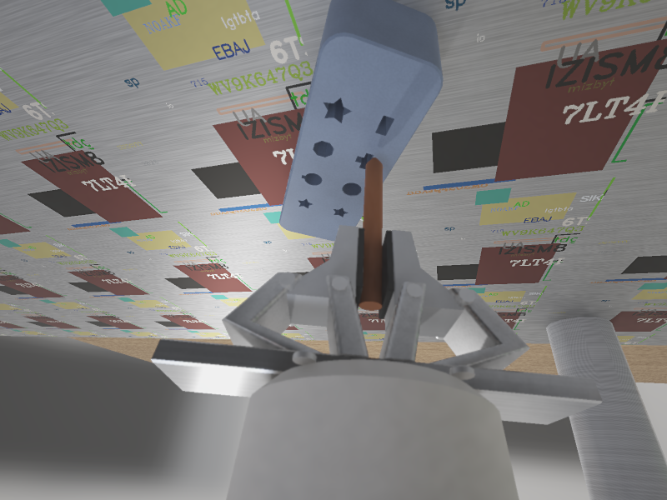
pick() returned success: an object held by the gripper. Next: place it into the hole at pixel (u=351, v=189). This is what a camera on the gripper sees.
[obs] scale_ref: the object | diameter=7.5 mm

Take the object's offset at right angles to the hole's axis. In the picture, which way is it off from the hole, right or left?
right

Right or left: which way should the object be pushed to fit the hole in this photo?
It should be pushed to the left.

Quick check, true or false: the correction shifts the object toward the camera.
False

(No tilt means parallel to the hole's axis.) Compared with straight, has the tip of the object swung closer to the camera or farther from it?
farther

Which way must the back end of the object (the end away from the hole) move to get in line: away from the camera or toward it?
Away from the camera

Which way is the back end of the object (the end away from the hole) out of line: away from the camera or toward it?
Toward it
